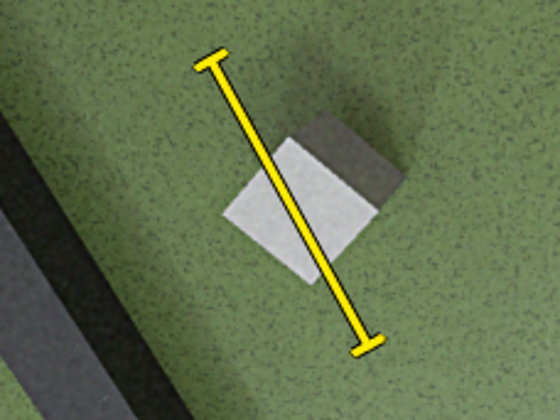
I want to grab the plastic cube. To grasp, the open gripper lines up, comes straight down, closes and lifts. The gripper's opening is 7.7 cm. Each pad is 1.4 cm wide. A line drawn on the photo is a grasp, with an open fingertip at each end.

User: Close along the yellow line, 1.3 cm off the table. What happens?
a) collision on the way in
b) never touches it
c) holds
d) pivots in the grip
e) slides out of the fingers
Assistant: c
